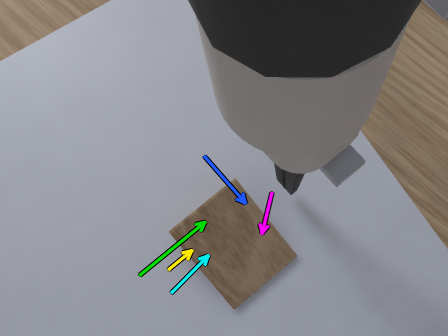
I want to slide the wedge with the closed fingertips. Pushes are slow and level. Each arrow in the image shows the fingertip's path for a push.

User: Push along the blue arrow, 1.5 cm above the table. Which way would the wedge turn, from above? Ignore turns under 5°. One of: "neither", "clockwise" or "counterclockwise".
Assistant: clockwise
